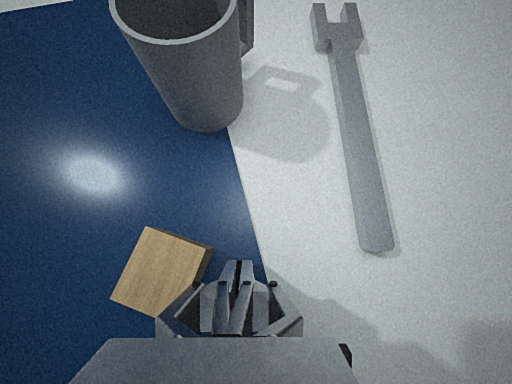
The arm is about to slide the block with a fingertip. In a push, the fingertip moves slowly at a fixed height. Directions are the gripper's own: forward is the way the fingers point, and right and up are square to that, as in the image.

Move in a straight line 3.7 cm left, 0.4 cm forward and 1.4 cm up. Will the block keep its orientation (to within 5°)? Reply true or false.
false

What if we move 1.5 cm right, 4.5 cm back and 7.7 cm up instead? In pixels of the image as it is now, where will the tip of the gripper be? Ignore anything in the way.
[262, 174]

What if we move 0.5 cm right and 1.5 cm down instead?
[246, 293]

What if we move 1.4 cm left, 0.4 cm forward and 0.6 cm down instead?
[222, 280]
